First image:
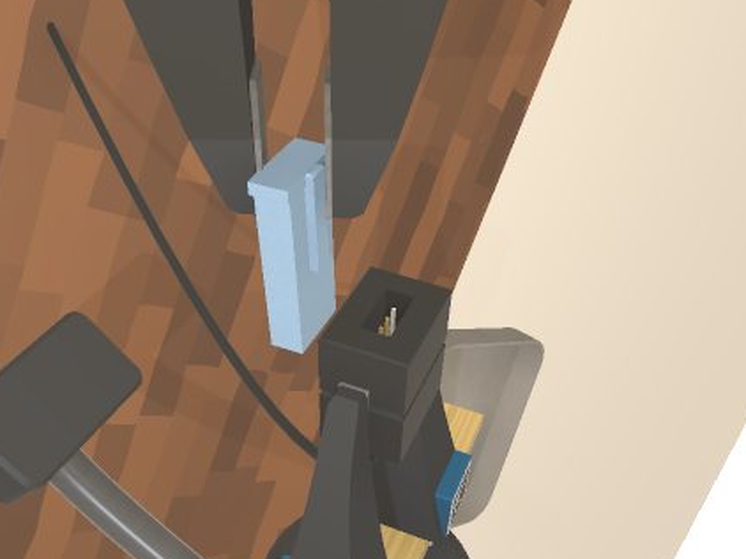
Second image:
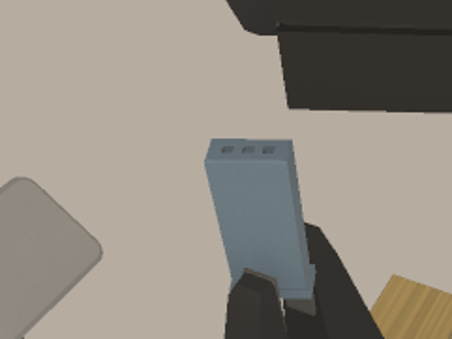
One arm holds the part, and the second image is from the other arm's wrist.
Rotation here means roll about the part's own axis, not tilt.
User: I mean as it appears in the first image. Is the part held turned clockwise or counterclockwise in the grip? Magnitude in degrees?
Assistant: 23° clockwise

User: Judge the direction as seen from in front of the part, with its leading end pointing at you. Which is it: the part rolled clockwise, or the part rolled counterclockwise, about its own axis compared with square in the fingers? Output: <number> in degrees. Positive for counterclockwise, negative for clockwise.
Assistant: 23
